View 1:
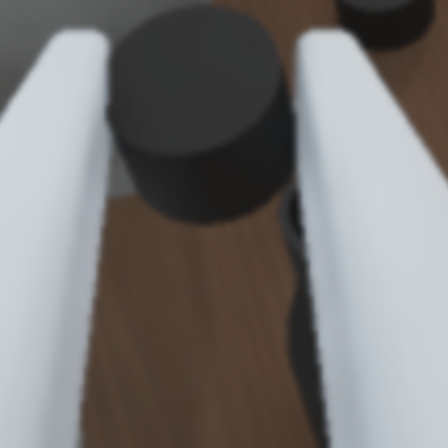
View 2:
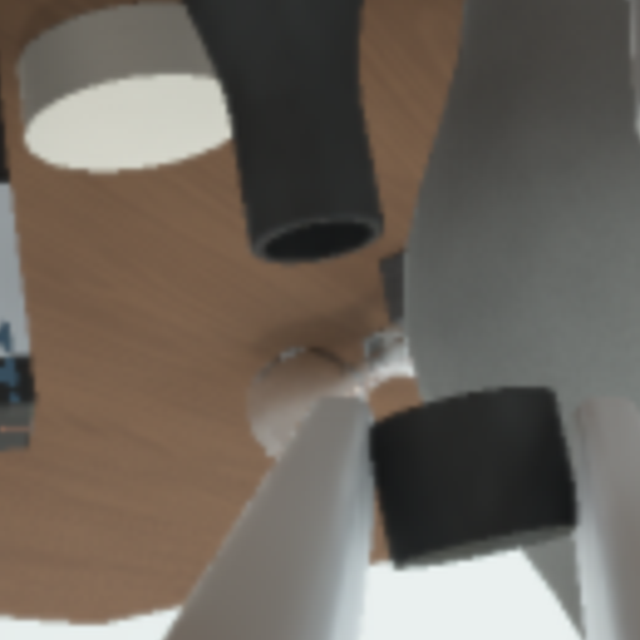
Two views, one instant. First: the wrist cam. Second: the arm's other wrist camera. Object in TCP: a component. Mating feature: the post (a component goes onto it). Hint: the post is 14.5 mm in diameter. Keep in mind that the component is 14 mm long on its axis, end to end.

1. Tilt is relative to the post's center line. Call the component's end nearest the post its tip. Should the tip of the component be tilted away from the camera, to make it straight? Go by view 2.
Yes

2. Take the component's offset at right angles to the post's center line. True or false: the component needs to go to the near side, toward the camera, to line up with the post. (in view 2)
False

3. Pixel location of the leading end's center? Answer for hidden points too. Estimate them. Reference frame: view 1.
(215, 152)

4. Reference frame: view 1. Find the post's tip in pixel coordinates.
(336, 207)

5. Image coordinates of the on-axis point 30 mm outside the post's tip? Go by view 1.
(303, 67)

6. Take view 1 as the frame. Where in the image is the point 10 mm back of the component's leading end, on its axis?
(196, 99)

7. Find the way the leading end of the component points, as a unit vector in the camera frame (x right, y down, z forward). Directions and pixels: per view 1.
[0.21, 0.60, 0.77]

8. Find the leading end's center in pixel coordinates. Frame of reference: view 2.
(459, 411)

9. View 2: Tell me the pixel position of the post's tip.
(317, 241)

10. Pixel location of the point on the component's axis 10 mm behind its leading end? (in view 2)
(480, 509)

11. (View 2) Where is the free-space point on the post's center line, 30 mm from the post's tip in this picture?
(366, 521)

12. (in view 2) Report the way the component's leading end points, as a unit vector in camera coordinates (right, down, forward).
[-0.21, -0.97, 0.14]

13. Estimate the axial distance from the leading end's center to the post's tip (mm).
21.5 mm

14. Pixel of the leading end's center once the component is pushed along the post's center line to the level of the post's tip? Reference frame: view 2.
(421, 209)

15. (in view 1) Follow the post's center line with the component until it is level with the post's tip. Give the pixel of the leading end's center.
(246, 245)
